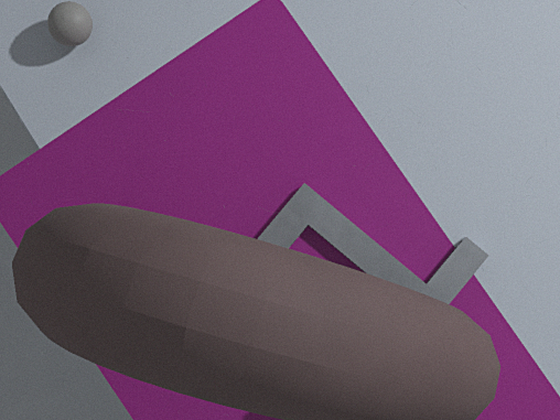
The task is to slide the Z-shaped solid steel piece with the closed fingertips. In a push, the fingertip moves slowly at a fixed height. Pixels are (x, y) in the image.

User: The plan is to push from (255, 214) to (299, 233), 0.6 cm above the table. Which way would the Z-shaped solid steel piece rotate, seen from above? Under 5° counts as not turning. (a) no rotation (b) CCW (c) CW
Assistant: a
